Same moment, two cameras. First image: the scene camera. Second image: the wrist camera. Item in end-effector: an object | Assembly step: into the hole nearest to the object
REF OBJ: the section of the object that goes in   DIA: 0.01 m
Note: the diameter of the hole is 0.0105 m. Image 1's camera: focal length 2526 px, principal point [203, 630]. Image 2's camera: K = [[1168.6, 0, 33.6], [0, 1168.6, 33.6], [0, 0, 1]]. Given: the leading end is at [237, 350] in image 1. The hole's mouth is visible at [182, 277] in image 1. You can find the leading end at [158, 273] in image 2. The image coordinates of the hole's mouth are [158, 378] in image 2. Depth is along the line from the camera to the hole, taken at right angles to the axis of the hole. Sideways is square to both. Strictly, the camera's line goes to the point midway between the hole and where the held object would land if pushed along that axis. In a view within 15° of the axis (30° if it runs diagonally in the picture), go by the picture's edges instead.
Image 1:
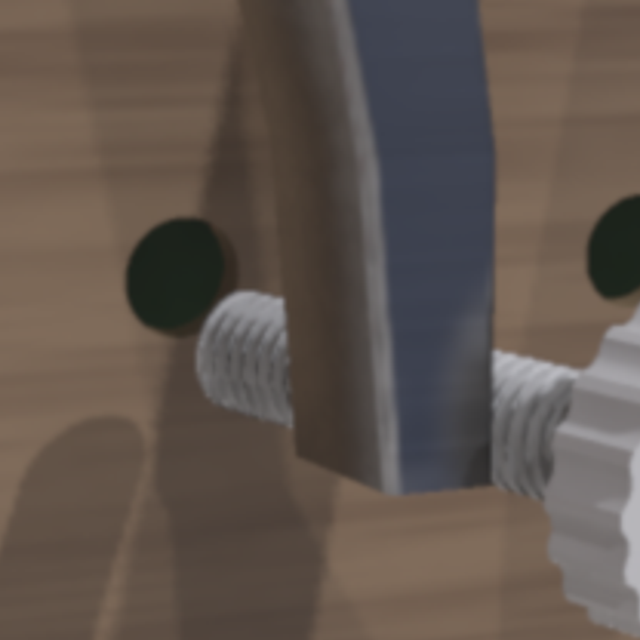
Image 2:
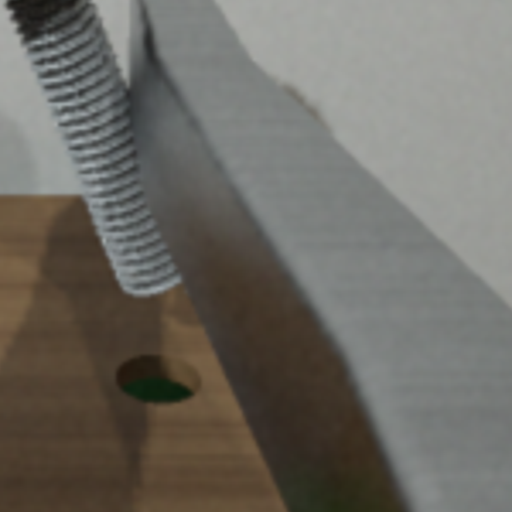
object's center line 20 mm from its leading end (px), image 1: [419, 398]
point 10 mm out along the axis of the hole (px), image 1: [226, 302]
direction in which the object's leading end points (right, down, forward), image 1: [-0.68, -0.26, 0.68]
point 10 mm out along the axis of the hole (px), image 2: [160, 306]
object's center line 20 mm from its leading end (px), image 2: [101, 131]
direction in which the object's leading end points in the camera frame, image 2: [0.36, 0.89, 0.28]
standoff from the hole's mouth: 12.6 mm
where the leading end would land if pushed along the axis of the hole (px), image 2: [155, 362]
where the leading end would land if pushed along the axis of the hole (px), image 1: [181, 316]
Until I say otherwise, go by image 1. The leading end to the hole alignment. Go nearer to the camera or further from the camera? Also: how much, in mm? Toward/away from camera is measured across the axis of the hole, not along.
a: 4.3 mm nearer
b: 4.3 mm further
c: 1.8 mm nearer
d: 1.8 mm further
c
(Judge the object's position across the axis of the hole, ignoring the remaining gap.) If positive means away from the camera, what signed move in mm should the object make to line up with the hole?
-1.8 mm
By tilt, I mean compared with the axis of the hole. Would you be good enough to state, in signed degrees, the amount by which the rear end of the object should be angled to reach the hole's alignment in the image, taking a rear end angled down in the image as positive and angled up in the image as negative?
+11°
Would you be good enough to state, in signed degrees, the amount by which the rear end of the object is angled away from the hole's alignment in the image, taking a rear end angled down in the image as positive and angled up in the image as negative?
-11°
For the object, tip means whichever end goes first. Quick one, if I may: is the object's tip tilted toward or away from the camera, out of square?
Toward
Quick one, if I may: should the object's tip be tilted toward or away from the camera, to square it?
Away
